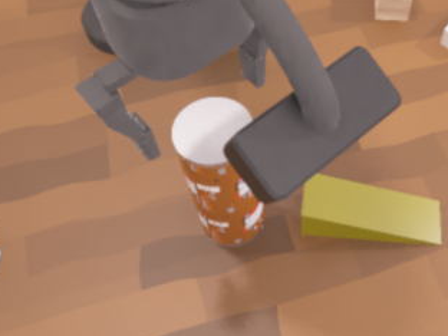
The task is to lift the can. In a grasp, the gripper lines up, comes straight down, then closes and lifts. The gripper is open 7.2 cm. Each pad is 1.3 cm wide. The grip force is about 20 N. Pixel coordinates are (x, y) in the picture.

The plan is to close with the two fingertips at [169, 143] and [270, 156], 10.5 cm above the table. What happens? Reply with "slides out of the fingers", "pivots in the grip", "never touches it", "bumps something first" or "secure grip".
secure grip
